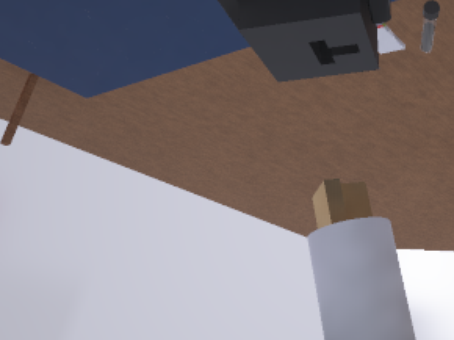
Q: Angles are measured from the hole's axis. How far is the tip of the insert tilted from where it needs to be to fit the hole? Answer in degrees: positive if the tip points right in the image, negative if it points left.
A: -9°
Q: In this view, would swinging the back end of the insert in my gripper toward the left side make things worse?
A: No
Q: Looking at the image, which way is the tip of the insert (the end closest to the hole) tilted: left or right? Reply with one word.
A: left
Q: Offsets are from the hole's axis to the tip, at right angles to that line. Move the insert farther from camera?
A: Yes
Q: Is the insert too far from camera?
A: No
